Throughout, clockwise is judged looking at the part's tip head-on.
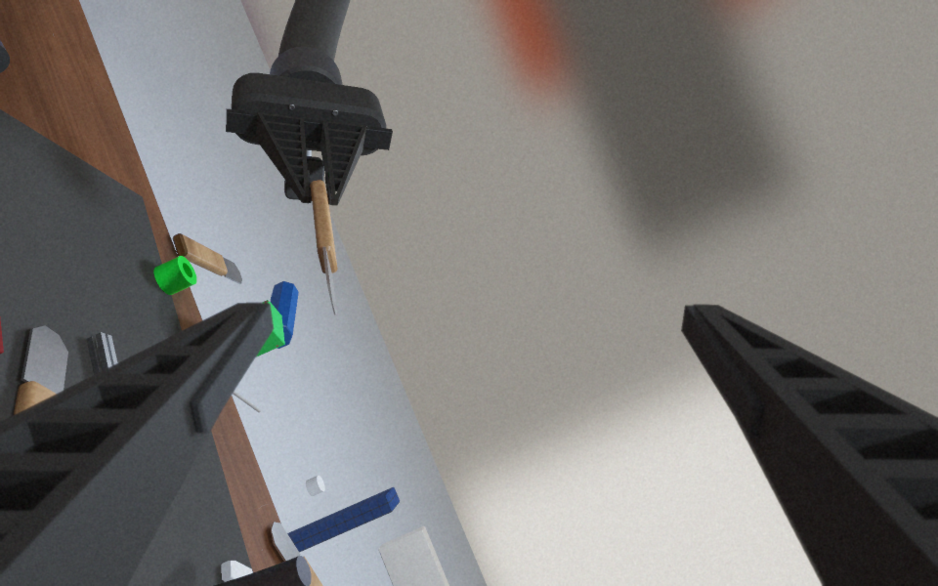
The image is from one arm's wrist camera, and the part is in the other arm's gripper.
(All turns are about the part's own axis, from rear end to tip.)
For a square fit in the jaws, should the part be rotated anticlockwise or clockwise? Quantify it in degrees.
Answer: 16.5° clockwise
